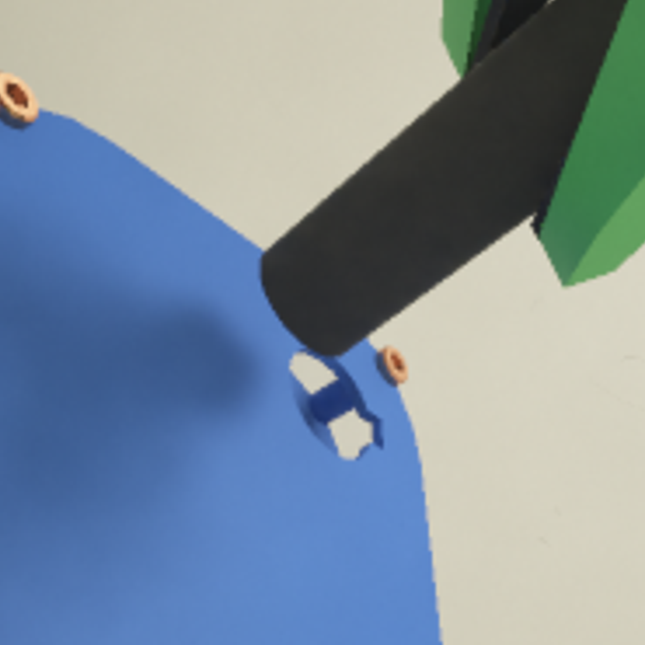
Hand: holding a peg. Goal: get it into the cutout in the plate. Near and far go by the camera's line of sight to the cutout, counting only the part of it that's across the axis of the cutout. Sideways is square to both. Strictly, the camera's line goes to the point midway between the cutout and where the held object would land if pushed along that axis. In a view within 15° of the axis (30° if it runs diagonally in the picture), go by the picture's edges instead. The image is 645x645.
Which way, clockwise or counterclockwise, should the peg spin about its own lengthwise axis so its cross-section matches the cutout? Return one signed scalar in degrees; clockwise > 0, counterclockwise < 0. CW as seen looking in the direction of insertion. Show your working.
Across its tip, its midline runs from [281, 250] to [327, 358]
Matched to the cutout, that would run from [298, 258] to [310, 351]
So it's rolled about 23° counterclockwise
Answer: 23

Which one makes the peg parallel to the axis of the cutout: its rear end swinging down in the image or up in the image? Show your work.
Tip at [304, 303]
30 mm back along its center line: [539, 114]
If it were straight, that would be at [548, 134]
The difference has a component of 22.0 px up in the image
At about 11.26 px/mm, that's 22.0 / 11.26 = 2.0 mm
Its rear end leans asin(2.0 / 30) = 4° that way, so its tip points down in the image
Answer: down

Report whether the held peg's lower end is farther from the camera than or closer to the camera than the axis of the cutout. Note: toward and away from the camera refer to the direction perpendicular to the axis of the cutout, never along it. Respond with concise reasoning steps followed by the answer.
Tip at [304, 303], cutout at [332, 402]
Gap along the axis ≈ 9.5 mm
Pushed straight in, it lands at [243, 345]
Its miss has a component of 45.7 px closer to the camera
Scale that way ≈ 4.41 px/mm
Offset = 45.7 / 4.41 = 10.4 mm
Answer: closer

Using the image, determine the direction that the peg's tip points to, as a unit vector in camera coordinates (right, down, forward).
[-0.67, 0.40, 0.62]

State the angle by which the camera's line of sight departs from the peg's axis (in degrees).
63

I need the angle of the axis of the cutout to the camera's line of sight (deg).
60

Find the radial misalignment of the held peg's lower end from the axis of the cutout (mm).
15.4
